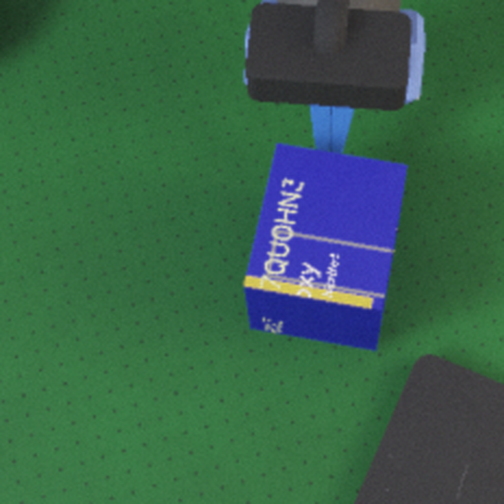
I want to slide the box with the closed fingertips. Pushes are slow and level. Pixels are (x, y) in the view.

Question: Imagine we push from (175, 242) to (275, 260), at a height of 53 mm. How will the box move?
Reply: It slides, and turns counterclockwise by about 5° (seen from above).
